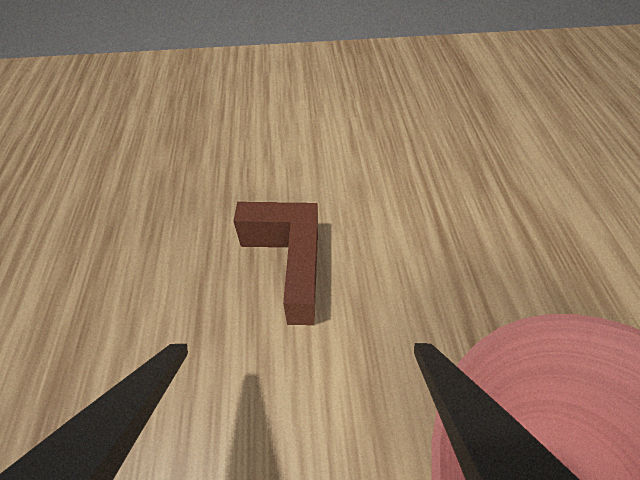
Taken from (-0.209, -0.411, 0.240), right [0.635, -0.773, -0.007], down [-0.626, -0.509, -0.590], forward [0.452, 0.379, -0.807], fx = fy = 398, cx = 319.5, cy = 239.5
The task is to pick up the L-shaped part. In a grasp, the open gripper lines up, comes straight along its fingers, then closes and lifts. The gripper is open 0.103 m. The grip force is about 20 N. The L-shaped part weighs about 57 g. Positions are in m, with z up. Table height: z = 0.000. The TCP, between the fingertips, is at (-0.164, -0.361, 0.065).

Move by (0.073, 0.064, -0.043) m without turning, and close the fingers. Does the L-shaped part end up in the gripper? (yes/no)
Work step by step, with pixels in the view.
Open fingertips: (228, 234) and (378, 234)
Their height above the table: 0.022 m
Way in: clear.
The fingers overlap it by 0.016 m from their tips.
Width at the pads: 0.017 m
Once gripped, the pads press on it head-on.
Weight: about 57 g
Center of mass: (290, 248)
The pads can hold that.
Answer: yes

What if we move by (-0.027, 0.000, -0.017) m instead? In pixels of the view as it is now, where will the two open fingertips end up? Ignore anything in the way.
(151, 406) and (375, 406)

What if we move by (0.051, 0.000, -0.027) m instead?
(271, 298) and (452, 298)
